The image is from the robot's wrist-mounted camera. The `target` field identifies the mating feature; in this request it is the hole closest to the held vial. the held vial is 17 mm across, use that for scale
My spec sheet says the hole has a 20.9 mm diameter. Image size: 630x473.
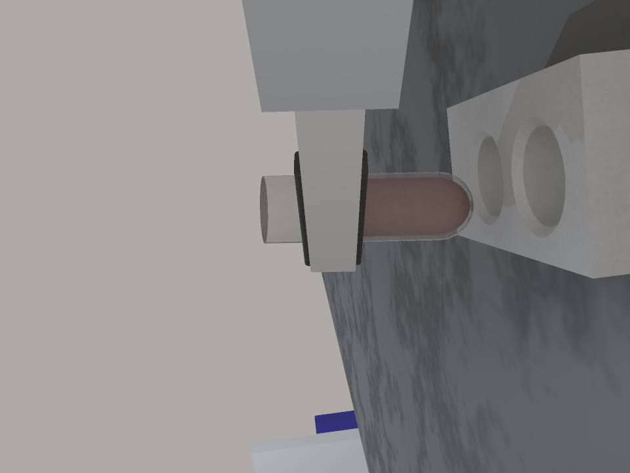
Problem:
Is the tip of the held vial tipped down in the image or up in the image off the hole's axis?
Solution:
Down

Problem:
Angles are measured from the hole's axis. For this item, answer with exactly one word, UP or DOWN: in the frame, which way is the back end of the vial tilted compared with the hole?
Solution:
UP

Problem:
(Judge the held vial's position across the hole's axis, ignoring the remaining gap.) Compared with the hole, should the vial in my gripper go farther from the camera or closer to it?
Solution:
It should go farther from the camera.

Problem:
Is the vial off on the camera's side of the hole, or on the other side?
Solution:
the camera's side

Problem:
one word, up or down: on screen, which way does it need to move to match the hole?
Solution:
up

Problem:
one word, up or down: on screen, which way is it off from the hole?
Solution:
down

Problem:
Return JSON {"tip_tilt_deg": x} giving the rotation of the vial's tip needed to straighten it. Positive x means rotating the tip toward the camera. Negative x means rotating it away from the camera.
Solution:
{"tip_tilt_deg": -5}

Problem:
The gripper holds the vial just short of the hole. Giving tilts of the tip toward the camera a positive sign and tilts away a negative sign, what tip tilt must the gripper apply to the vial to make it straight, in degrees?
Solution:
-5°
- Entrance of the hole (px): [484, 177]
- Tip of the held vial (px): [472, 205]
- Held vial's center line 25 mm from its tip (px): [371, 207]
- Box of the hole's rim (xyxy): [470, 136, 500, 218]
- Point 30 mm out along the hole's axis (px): [368, 191]
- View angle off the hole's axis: 70°
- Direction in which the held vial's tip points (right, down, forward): [1.00, -0.02, -0.03]
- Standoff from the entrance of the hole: 5.2 mm
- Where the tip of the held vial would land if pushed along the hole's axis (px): [492, 203]
